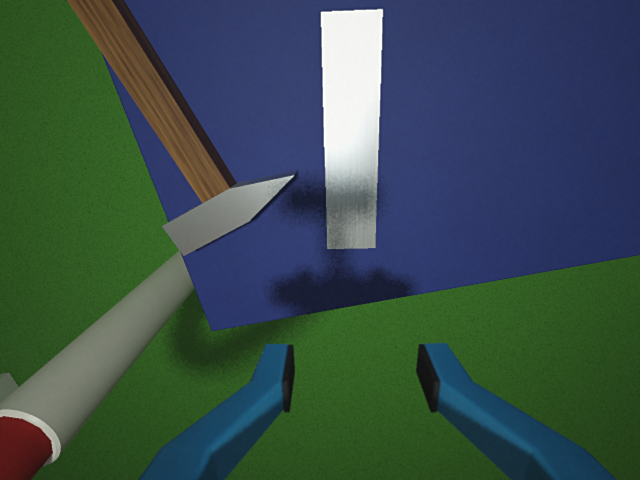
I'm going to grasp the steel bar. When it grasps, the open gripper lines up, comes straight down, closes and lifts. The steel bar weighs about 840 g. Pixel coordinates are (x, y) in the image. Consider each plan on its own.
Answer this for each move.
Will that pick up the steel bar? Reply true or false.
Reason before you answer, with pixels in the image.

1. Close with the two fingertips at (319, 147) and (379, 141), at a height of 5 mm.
Way in: clear.
The fingers overlap it by 10 mm from their tips.
Width at the pads: 41 mm
Once gripped, the pads press on it head-on.
Weight: about 840 g
Center of mass: (350, 143), 1 mm horizontally from the middle of where it's gripped
The pads can hold that.
Answer: true

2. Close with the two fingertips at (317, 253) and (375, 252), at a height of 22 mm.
Way in: clear.
Between the pads: nothing. They close 7 mm short of it.
Answer: false
